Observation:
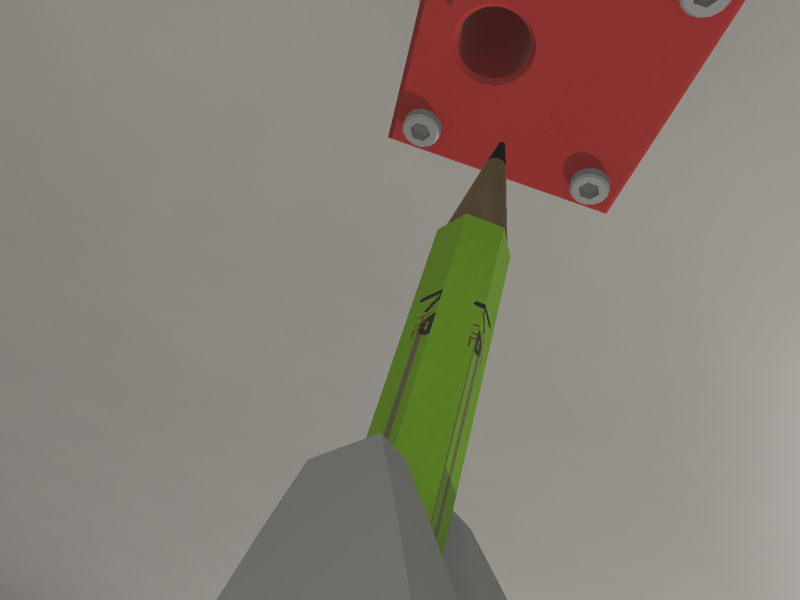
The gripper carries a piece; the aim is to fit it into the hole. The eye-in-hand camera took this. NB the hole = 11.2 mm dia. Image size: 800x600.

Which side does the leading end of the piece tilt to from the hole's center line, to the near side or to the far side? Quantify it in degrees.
0°

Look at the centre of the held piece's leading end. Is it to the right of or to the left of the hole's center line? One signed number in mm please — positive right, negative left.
5.8

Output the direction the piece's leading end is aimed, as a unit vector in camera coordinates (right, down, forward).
[0.27, -0.73, 0.62]

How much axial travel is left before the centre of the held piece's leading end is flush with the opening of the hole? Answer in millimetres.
9.5 mm

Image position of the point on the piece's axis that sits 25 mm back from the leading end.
(469, 259)

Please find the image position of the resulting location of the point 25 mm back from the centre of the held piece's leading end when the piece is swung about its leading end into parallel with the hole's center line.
(469, 258)

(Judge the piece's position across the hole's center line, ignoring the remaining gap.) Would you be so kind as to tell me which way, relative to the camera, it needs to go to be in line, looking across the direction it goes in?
Toward the camera

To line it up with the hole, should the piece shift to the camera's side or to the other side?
the camera's side

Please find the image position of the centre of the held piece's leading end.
(501, 144)

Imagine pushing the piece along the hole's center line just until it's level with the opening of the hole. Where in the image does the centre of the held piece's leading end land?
(511, 110)

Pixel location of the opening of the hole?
(492, 46)

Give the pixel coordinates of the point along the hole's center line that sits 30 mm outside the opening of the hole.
(449, 166)

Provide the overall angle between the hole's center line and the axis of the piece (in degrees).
0°
